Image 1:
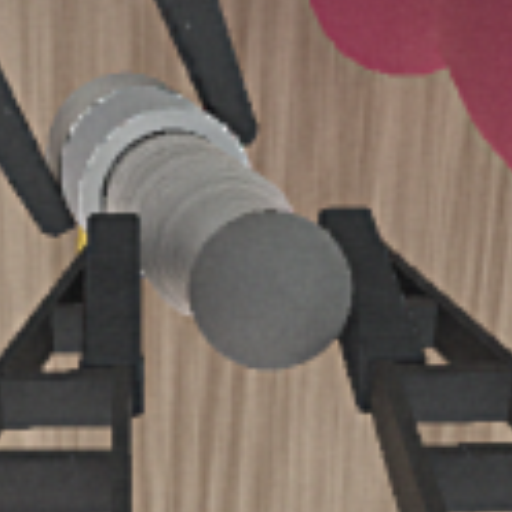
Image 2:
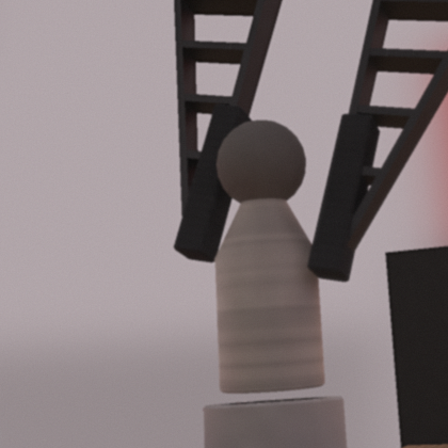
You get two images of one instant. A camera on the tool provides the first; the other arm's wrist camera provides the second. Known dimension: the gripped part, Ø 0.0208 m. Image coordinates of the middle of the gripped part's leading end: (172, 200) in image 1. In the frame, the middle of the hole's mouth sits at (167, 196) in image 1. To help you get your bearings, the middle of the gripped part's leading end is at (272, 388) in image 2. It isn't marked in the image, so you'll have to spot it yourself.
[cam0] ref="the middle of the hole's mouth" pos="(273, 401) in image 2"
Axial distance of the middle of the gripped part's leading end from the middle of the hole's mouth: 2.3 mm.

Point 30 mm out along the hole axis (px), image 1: (228, 258)
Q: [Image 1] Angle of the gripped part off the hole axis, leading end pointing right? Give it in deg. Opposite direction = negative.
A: 1
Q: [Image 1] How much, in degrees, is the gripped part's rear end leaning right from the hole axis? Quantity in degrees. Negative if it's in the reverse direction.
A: -1
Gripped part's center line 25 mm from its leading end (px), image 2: (266, 261)
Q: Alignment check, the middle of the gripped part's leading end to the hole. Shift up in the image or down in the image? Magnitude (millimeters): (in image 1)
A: 0.0 mm
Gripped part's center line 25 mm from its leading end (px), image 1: (219, 243)
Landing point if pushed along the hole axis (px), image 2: (273, 401)
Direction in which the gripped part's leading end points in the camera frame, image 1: [-0.18, -0.30, 0.94]
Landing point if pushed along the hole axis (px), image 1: (168, 196)
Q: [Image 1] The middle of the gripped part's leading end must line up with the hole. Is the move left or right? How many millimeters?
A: 0.1 mm left
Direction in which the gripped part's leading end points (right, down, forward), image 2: [0.06, 0.98, -0.21]
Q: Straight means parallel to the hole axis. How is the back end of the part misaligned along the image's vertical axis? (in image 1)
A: Tilted up
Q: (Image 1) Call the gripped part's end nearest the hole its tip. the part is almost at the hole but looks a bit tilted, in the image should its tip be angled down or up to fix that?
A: its tip should be angled up.
